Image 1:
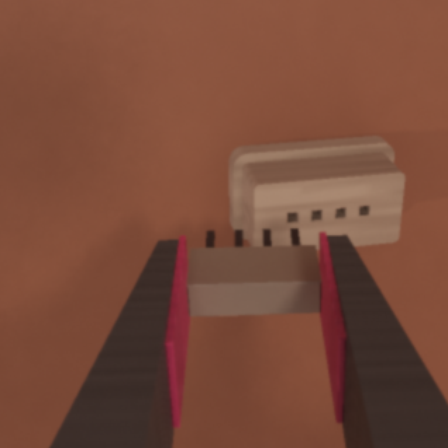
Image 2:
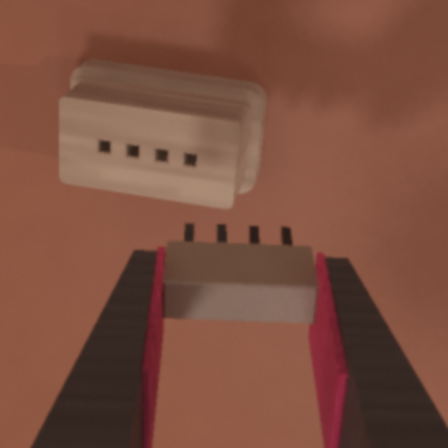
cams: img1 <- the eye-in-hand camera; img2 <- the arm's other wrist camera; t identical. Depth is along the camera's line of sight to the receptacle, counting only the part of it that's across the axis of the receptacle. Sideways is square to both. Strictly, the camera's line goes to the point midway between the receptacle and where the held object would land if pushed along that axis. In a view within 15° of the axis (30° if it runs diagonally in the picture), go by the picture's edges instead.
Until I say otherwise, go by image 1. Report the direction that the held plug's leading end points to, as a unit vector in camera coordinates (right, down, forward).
[-0.02, -0.47, 0.88]
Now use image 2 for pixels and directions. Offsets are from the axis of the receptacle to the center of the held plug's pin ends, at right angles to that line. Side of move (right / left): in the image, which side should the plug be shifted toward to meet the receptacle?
Left
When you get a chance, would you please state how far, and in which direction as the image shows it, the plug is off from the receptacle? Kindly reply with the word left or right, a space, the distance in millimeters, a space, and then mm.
right 19.2 mm
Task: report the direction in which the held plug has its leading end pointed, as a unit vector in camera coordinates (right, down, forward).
[-0.02, -0.47, 0.88]
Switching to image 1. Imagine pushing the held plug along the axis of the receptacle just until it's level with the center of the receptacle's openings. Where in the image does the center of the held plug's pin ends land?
(238, 202)
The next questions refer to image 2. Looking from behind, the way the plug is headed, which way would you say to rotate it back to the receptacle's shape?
Clockwise.
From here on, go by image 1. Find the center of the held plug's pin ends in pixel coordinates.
(252, 233)
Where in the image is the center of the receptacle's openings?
(329, 214)
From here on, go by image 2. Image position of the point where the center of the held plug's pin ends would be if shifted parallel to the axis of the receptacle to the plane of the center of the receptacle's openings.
(252, 195)
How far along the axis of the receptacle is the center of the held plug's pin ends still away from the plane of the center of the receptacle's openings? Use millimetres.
13.2 mm
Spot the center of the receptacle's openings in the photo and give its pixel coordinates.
(146, 153)
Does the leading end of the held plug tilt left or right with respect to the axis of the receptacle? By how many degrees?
Left, 11 degrees
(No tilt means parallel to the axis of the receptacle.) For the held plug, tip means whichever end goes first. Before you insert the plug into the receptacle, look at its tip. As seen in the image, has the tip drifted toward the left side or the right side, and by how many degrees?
The left side, 11 degrees
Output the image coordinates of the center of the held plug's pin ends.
(237, 229)
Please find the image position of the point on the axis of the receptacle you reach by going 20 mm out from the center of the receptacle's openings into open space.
(111, 201)
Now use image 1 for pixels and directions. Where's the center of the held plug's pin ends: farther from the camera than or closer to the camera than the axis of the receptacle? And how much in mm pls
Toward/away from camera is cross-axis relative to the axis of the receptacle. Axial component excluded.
Closer, 12.9 mm
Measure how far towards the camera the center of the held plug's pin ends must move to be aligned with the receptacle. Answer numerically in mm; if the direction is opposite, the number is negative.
-12.9
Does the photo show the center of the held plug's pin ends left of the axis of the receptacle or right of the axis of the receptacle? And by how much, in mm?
Left, 14.6 mm
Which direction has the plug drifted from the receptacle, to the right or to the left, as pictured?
It has drifted to the left.
